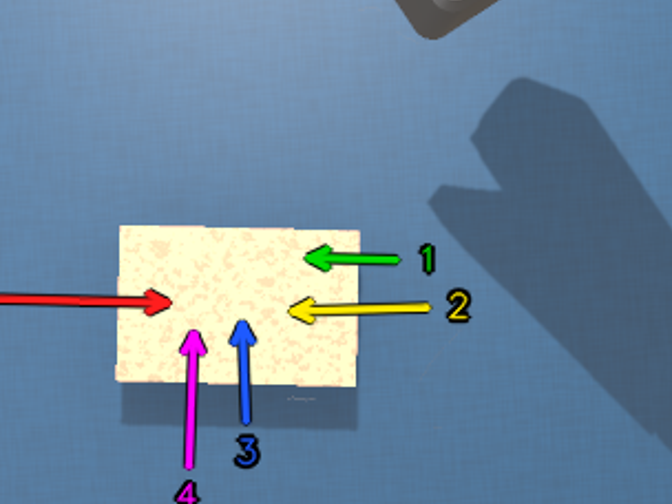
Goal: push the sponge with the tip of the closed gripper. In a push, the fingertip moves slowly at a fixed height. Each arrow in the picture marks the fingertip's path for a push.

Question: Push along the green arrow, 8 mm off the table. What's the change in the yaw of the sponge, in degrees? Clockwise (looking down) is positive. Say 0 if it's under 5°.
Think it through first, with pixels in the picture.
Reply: The push goes from (396, 260) to (309, 257).
In the picture, it goes mostly left.
The center of mass is at (238, 303).
The push's line passes above the center of mass.
Pushing left, above the center of mass, turns it counterclockwise.
Answer: -10
